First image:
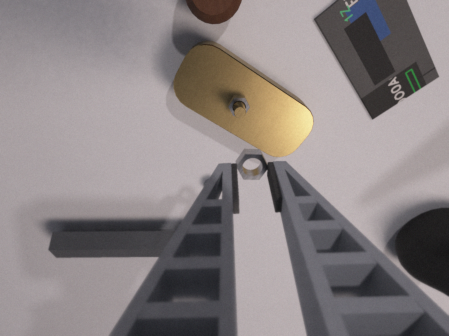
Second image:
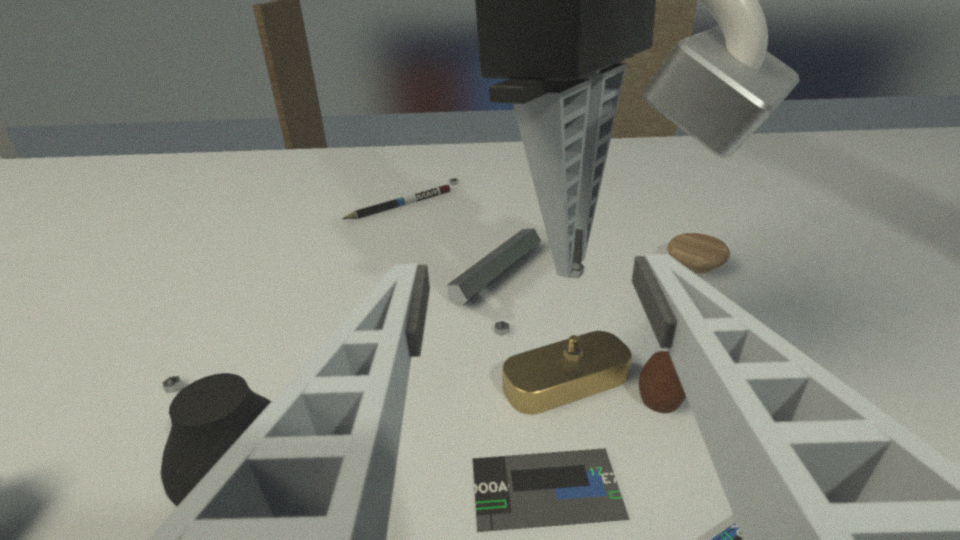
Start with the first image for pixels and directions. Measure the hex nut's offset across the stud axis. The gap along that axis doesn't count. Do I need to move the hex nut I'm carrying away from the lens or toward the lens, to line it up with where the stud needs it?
I need to move it toward the lens.
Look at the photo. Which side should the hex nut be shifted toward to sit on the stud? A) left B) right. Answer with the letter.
A
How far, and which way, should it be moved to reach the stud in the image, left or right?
1.0 mm left
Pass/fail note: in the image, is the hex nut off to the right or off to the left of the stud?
Off to the right
